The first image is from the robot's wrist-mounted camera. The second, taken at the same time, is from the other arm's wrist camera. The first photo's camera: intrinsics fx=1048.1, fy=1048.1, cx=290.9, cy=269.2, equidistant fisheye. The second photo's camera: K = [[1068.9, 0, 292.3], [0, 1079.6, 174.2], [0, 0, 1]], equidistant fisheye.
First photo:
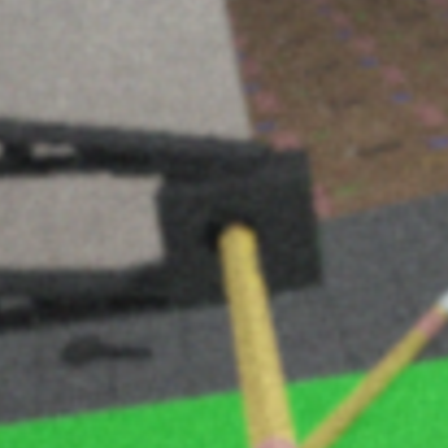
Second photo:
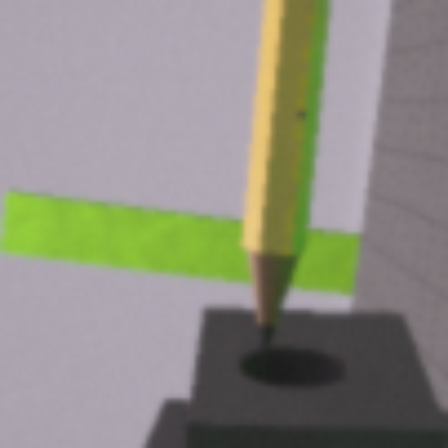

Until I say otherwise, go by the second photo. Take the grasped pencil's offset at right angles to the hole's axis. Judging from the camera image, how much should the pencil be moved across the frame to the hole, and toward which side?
4 mm toward the right
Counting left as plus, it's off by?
4 mm
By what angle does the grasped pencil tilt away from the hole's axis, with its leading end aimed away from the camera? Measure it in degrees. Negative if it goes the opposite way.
-6
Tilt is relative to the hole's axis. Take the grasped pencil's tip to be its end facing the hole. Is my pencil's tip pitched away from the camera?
No.
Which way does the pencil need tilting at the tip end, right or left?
Right
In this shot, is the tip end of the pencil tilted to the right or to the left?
It's tilted to the left.
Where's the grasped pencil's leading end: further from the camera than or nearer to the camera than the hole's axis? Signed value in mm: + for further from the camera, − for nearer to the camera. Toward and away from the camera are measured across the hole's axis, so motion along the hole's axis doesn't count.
1
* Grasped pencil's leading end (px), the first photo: (234, 224)
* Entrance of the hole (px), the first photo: (230, 236)
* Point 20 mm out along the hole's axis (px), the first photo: (226, 265)
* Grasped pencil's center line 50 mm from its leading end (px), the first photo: (249, 312)
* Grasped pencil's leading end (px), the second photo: (265, 347)
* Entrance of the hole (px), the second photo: (294, 365)
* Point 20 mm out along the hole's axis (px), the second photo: (301, 214)
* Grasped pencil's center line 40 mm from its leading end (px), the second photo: (294, 35)
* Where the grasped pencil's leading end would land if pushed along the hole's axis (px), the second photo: (264, 360)
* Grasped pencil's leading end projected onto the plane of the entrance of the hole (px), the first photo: (234, 222)
